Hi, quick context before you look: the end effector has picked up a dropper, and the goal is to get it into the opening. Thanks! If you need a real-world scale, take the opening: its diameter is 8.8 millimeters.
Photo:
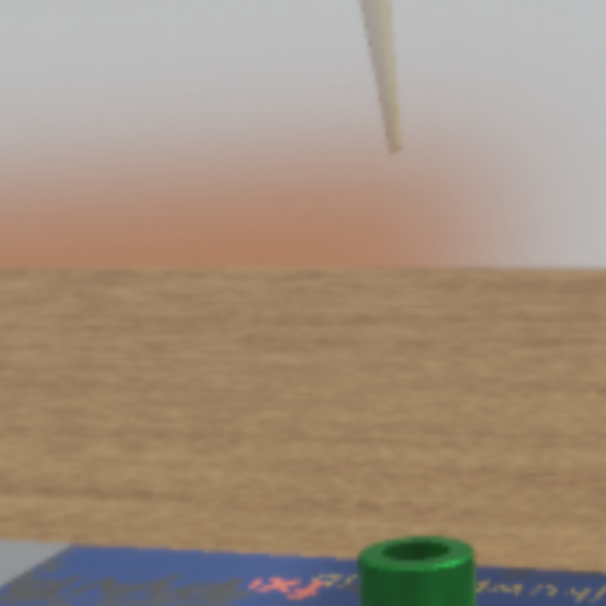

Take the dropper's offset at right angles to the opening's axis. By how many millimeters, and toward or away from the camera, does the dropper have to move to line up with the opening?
8.1 mm toward the camera.
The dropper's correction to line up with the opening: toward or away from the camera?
Toward
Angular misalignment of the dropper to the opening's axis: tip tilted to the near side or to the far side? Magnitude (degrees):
0.9° to the far side
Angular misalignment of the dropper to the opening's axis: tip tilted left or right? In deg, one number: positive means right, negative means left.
5.4
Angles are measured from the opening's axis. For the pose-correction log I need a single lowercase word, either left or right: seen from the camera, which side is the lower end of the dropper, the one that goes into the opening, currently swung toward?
right
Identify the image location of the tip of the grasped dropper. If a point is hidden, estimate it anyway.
[395, 150]
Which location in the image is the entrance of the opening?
[416, 551]
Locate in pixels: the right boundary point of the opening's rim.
[450, 549]
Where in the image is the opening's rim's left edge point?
[381, 552]
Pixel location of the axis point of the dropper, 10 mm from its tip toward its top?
[384, 65]
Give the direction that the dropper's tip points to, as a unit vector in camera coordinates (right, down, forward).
[0.16, 0.91, 0.39]
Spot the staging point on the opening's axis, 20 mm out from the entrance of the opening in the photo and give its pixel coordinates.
[409, 394]
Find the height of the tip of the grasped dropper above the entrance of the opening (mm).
48.4
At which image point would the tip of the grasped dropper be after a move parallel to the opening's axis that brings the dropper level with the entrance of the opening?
[411, 534]
